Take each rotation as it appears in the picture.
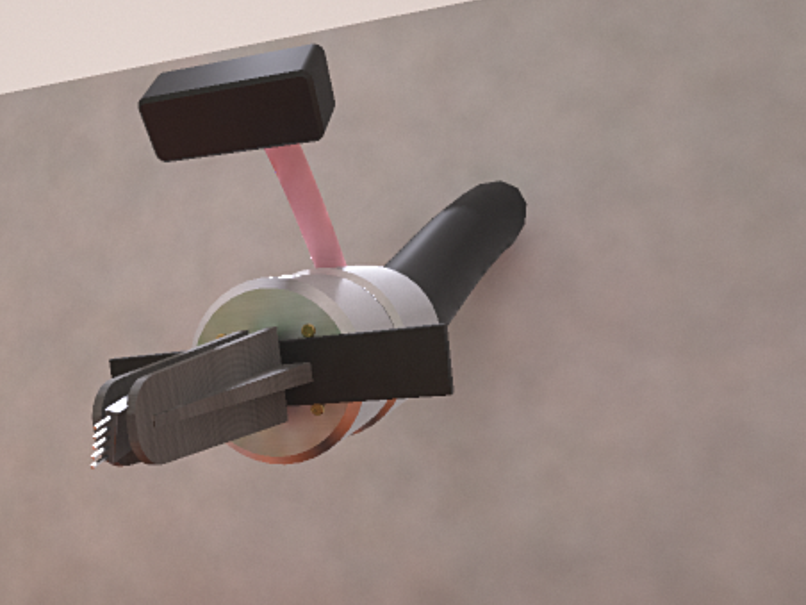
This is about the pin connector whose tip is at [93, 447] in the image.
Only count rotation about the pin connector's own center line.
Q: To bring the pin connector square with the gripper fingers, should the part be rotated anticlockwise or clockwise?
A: Anticlockwise
